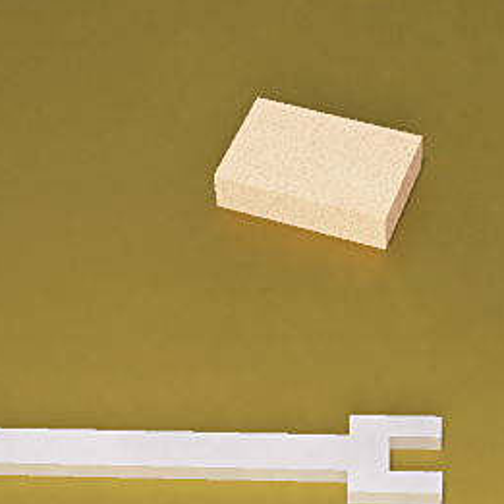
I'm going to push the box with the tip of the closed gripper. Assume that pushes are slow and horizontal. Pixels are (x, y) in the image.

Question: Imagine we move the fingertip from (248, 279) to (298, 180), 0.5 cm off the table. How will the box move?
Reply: It slides, and turns clockwise by about 35° (seen from above).

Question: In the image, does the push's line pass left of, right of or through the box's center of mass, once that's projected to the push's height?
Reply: Left of it
